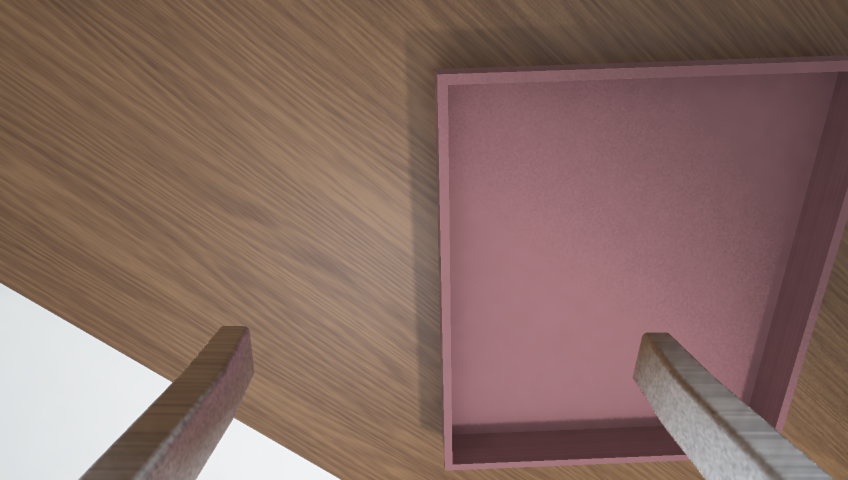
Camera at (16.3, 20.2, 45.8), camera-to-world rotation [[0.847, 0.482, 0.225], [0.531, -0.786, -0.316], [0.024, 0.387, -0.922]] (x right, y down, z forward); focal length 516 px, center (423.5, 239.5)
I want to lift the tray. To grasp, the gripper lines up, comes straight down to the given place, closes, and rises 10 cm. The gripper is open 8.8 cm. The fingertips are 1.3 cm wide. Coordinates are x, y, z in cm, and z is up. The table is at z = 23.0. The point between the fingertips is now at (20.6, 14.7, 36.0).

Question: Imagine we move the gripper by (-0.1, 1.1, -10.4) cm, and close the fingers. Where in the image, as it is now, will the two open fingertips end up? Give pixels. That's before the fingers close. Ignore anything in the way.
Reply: (333, 179) and (549, 185)

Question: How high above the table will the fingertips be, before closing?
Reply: 2.7 cm

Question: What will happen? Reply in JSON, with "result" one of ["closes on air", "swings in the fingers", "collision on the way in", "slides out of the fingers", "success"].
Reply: {"result": "closes on air"}
